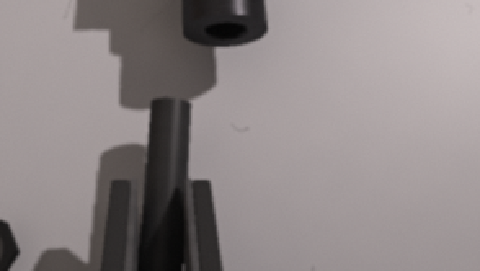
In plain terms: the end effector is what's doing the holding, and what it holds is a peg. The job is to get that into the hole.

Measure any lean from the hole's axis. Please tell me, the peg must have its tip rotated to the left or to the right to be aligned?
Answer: To the left.

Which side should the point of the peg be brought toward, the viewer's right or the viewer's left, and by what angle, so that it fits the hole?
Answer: The viewer's left, 5°

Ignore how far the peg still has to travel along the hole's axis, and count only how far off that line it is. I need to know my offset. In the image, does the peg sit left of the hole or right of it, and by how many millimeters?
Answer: Left of it, 10 mm

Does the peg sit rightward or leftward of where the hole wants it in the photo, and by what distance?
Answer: Leftward, 10 mm

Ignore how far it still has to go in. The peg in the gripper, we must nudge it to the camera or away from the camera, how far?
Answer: To the camera, 1 mm.

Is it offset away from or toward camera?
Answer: Away
